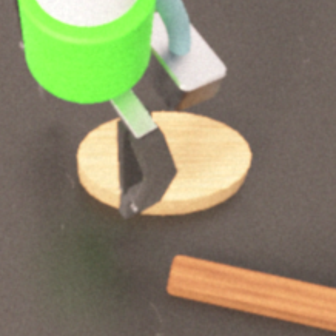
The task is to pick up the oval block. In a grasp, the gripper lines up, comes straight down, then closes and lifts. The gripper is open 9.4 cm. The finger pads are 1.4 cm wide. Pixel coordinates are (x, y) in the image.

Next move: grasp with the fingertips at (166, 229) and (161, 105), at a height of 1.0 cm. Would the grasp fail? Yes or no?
No
